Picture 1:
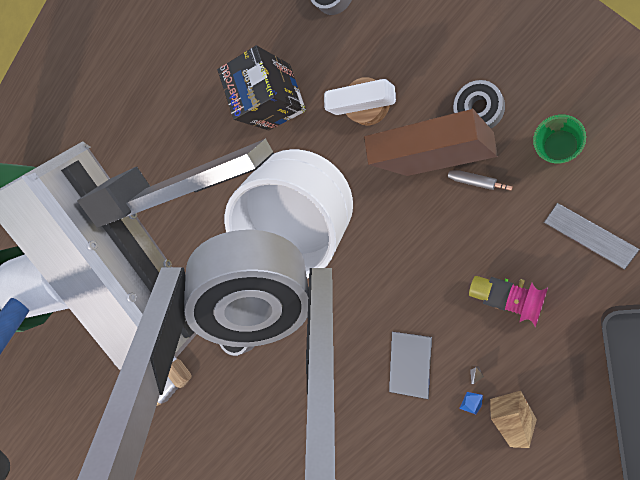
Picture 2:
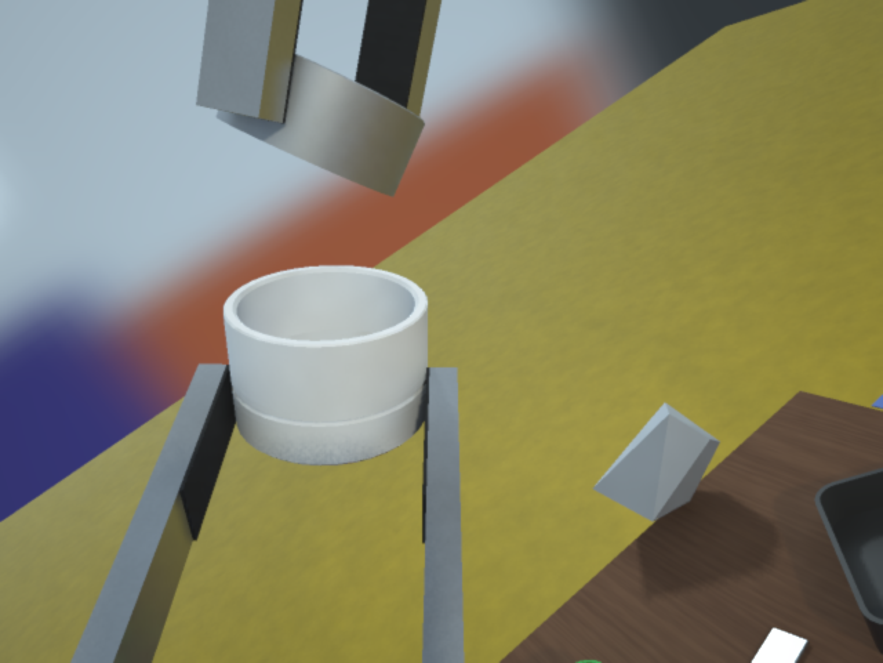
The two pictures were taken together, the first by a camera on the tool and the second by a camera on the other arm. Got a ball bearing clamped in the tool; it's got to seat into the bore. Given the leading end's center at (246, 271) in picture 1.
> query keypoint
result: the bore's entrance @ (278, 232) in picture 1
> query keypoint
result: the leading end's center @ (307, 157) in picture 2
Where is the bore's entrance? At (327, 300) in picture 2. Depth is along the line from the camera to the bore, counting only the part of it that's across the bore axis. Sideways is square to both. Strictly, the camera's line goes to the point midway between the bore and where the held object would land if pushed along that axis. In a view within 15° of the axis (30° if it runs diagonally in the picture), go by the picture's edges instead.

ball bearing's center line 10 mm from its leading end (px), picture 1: (247, 295)
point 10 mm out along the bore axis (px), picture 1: (269, 246)
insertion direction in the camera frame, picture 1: [0.28, -0.51, 0.81]
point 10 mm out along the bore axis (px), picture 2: (324, 257)
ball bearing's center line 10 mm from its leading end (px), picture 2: (326, 111)
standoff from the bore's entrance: 3.1 cm
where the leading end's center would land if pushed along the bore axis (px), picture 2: (316, 297)
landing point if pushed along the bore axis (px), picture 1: (278, 225)
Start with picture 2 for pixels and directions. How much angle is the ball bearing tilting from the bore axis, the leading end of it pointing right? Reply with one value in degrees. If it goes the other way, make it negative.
-26
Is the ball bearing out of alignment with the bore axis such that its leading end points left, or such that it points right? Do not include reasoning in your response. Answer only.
left
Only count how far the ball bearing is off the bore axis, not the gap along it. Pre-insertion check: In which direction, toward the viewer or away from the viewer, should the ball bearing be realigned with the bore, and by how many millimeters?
Toward the viewer, 2 mm
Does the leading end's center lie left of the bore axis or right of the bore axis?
left
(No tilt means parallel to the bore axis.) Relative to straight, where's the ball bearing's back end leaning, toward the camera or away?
It's leaning away from the camera.
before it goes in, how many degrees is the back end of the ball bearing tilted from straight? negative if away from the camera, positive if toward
-10°
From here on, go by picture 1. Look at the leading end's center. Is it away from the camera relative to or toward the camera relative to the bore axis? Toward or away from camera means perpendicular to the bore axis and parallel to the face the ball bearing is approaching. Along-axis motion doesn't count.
toward
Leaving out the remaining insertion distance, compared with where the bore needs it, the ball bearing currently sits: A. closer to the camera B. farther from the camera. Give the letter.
A
